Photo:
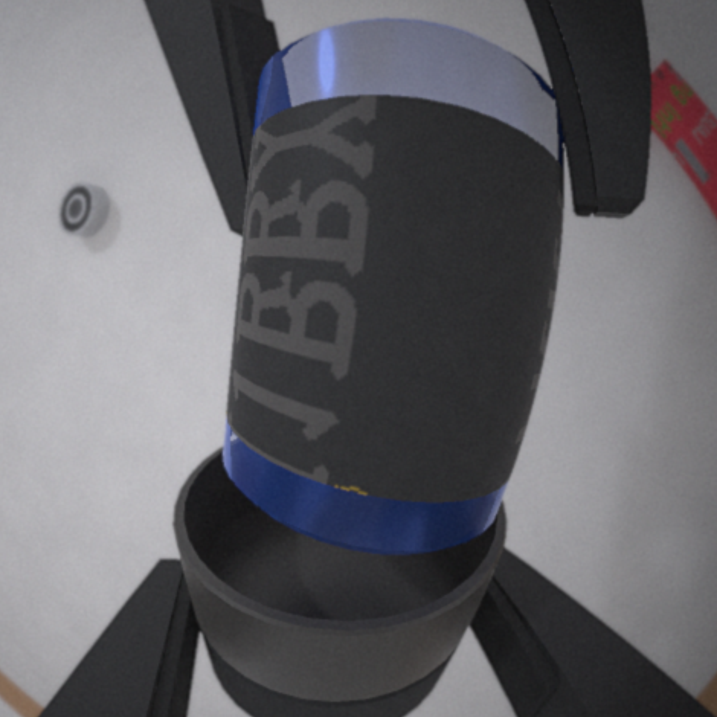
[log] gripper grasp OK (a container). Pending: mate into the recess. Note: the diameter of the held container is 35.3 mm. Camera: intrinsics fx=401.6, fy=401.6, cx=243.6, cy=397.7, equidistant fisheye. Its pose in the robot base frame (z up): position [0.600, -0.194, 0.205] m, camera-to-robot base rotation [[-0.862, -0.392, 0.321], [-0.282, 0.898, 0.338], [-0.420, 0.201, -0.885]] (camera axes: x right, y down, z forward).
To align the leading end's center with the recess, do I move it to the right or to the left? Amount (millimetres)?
left, 2.4 mm
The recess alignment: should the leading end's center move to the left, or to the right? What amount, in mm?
left, 2.4 mm
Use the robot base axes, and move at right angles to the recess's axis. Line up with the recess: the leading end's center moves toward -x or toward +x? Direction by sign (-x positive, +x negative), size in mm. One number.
-2.6
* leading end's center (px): (361, 477)
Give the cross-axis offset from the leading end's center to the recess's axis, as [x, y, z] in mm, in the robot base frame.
[2.6, 0.6, -1.1]
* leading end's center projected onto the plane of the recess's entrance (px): (359, 497)
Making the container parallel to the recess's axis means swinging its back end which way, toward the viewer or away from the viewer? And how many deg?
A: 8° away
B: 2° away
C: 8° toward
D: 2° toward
C
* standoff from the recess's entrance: 3.3 mm
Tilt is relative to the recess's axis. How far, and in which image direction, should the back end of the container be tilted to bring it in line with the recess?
9° to the left
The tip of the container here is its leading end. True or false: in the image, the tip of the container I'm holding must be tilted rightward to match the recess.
True
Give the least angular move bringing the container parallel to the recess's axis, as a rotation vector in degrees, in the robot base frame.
[-9, -2, 7]
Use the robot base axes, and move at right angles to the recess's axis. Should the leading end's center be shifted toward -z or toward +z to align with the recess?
-z
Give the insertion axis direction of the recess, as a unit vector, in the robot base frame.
[-0.31, 0.93, -0.20]
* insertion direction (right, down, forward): [0.08, 0.92, 0.39]
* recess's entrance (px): (342, 490)
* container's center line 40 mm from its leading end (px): (409, 151)
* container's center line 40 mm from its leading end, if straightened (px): (357, 134)
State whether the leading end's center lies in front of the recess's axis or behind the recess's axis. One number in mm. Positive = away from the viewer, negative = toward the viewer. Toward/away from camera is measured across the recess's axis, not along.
-1.5
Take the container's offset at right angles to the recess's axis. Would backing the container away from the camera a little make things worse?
No
